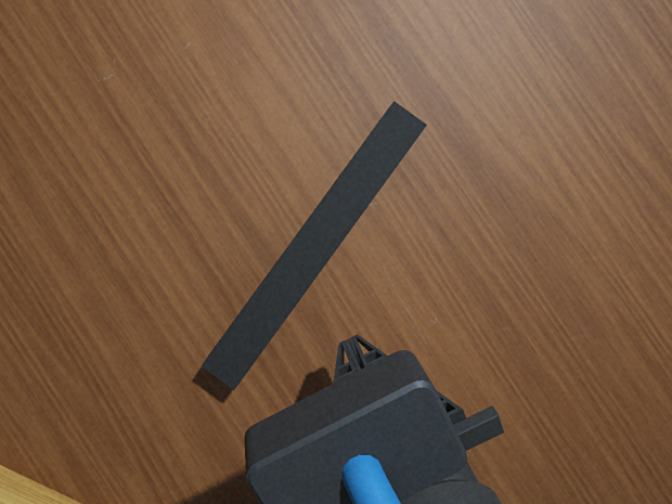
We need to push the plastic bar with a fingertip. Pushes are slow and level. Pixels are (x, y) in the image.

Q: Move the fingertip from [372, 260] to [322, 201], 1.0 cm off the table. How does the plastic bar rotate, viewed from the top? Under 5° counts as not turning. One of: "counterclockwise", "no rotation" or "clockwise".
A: counterclockwise
